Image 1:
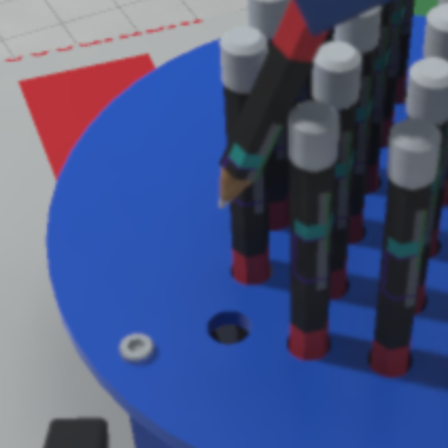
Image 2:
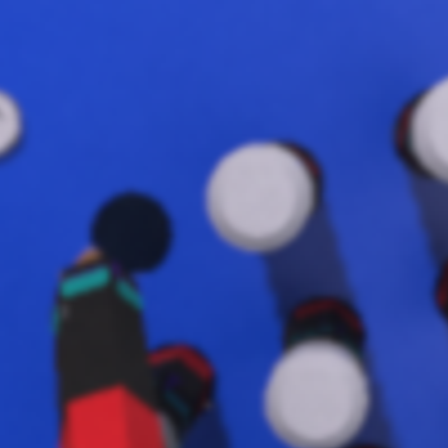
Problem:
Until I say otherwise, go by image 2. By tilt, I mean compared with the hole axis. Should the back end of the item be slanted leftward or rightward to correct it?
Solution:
It should be slanted leftward.
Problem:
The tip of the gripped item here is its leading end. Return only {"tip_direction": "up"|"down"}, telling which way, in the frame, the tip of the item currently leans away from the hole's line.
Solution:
{"tip_direction": "up"}
